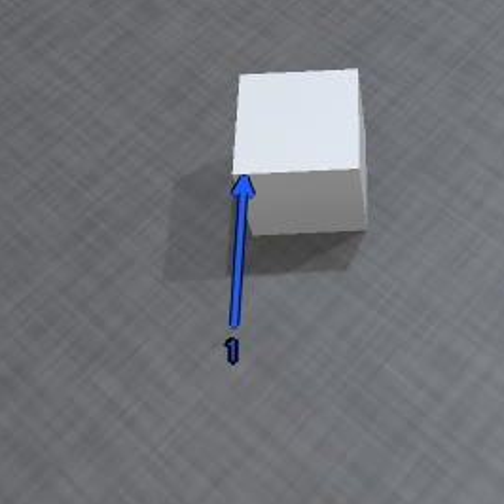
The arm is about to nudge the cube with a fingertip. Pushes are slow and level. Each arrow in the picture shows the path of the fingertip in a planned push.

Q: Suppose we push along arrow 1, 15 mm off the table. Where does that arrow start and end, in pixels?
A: From (234, 324) to (244, 178)

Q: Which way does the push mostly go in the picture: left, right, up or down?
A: up

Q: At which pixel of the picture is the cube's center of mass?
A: (304, 153)

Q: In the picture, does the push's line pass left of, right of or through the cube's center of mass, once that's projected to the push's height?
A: Left of it

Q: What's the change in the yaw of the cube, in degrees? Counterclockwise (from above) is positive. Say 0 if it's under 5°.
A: -23
